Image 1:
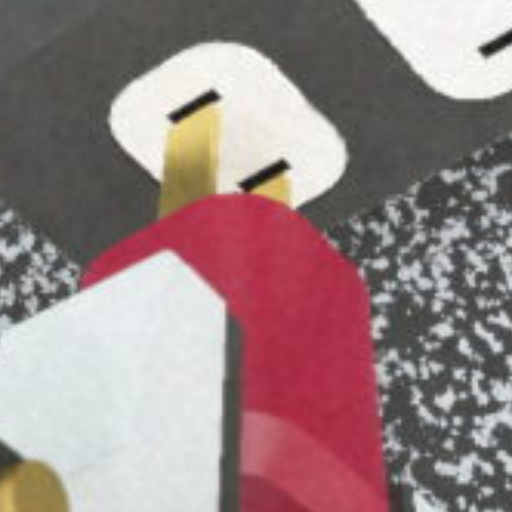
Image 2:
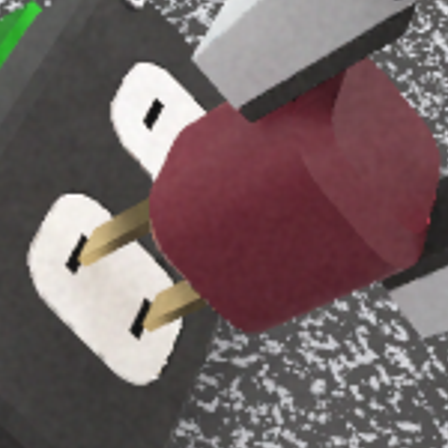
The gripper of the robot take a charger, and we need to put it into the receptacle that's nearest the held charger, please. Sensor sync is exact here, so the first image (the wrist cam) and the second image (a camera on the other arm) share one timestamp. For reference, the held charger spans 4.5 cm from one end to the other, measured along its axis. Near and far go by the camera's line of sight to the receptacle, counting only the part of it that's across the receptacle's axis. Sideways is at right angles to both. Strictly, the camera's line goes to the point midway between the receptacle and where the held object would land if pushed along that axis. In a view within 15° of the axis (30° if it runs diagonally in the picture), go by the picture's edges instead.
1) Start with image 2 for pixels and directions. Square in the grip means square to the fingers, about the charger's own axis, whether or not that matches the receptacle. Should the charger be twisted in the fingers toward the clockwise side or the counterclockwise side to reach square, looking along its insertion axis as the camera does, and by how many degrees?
the clockwise side, 2.7 degrees
